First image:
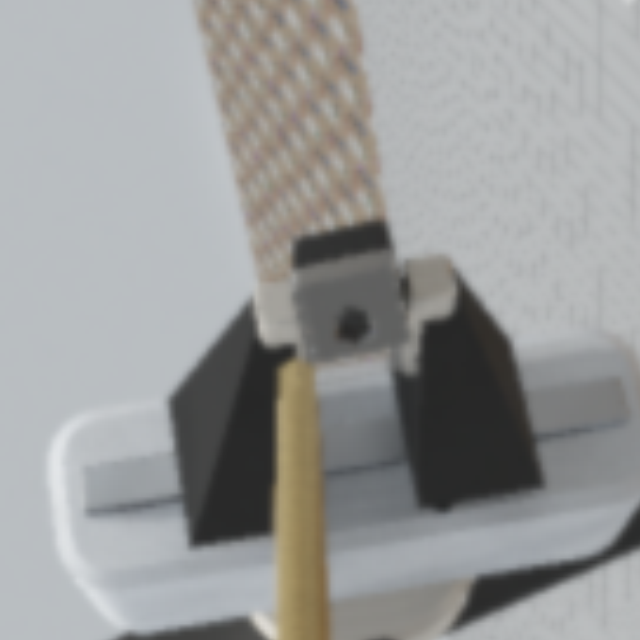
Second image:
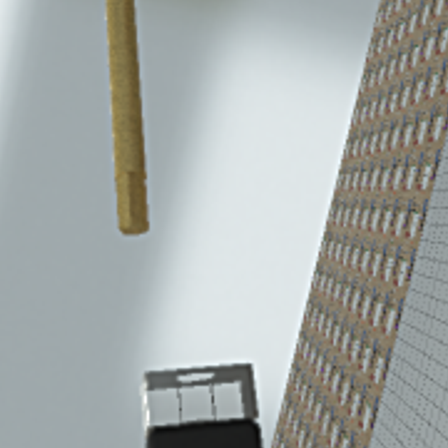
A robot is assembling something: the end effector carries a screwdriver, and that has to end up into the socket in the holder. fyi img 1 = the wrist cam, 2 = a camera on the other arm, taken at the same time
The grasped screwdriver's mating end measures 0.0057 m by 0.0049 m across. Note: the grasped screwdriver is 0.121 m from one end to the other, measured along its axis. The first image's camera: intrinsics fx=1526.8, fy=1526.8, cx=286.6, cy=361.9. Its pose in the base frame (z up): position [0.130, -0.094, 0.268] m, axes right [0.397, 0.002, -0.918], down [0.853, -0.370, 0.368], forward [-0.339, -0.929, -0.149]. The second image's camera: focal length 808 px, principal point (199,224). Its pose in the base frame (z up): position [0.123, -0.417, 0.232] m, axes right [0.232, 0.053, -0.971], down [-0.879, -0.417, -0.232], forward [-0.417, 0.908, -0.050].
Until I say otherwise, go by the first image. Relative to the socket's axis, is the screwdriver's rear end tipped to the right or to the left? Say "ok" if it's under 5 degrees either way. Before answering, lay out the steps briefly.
Tip at (297,376)
50 mm back along its center line: (302,567)
If it were straight, that would be at (293,569)
The difference has a component of 8.7 px to the right
At about 9.26 px/mm, that's 8.7 / 9.26 = 0.9 mm
Its rear end leans asin(0.9 / 50) = 1° that way, so its tip points to the left
=> ok
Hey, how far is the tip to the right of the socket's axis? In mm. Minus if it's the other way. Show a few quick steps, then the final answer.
Tip at (297,376), socket at (353,327)
Gap along the axis ≈ 27.3 mm
Pushed straight in, it lands at (299,302)
Its miss has a component of 54.1 px to the left
Scale that way ≈ 6.47 px/mm
Offset = 54.1 / 6.47 = 8.4 mm
=> -8.4
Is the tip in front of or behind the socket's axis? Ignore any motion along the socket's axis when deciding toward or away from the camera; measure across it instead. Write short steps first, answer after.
The first image: tip at (297,376), socket at (353,327)
The second image: tip at (133,230), socket at (193,377)
Let g be the gap along the axis, d the offset away from the first image's camera, and s the offset to the right in the first image
s ≈ -8.4 mm
In the first image it looks 6.2 mm out along the axis: 0.39 g + 0.92 d + 0.04 s = 6.2
In the second image it looks 26.0 mm out along the axis: 0.99 g + 0.16 d + 0.02 s = 26.0
Solving: g = 27.1 mm, d = -4.4 mm
=> In front
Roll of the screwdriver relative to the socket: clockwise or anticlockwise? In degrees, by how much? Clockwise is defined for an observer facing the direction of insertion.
Hard to tell from this view: somewhere between 20 degrees clockwise and 13 degrees anticlockwise. I'd look again from closer, or from another side.
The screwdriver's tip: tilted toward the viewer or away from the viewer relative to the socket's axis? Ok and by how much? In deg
0 degrees
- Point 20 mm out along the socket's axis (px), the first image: (357,381)
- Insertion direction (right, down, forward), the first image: [0.02, -0.41, 0.91]
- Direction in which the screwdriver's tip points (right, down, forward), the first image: [0.00, -0.40, 0.91]
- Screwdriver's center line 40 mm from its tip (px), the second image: (122,35)
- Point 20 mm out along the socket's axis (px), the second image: (181,256)
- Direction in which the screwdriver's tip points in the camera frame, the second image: [0.08, 0.93, -0.35]
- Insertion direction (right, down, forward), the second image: [0.10, 0.93, -0.35]
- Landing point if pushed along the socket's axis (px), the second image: (146,388)
